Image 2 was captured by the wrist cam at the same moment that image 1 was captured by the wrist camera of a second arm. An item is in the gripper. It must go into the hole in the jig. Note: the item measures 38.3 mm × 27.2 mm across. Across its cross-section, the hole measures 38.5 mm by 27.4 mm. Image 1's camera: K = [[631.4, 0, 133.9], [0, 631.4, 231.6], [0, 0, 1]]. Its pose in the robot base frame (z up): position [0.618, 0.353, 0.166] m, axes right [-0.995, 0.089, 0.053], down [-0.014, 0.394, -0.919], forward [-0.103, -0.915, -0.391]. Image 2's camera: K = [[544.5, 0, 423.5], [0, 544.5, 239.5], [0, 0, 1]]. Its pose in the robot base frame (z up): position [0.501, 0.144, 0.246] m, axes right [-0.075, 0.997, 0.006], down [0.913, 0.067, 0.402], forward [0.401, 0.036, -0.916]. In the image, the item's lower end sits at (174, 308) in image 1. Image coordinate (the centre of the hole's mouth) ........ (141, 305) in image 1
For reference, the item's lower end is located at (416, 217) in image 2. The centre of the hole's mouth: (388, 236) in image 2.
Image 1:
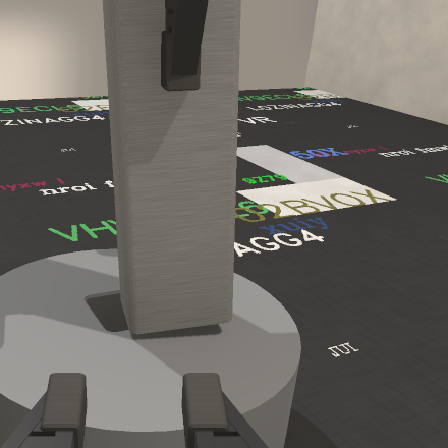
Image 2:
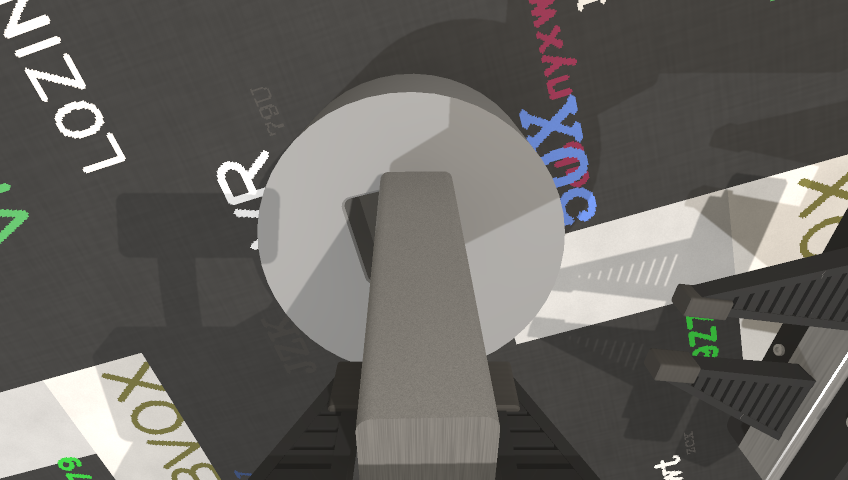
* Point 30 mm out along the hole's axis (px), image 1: (146, 235)
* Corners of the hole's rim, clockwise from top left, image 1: (84, 296), (169, 283), (201, 314), (109, 331)
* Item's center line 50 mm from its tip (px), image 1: (172, 184)
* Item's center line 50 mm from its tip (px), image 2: (419, 290)
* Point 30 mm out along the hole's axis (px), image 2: (384, 269)
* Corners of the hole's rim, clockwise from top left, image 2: (342, 201), (408, 184), (432, 269), (369, 284)
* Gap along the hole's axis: 5.0 mm
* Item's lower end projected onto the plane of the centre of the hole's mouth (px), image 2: (416, 212)
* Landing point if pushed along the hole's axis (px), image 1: (173, 319)
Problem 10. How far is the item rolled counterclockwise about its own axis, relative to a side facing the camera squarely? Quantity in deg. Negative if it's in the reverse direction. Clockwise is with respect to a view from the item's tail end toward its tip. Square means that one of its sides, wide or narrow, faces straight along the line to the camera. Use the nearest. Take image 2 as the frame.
-1.8
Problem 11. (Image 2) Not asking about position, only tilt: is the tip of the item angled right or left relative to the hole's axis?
Left
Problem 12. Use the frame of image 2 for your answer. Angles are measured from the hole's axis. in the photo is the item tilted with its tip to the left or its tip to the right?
left
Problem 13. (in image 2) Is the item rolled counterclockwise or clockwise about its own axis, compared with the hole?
Clockwise
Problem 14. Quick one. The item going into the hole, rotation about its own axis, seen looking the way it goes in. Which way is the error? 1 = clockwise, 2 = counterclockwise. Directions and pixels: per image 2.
1
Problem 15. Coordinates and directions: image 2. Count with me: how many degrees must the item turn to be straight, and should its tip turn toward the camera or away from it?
5.7 degrees, away from the camera.
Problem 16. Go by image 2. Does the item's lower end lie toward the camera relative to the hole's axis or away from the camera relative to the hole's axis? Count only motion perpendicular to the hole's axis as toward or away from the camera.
Toward
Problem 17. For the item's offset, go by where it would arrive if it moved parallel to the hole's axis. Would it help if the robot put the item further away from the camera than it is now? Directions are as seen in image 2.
Yes
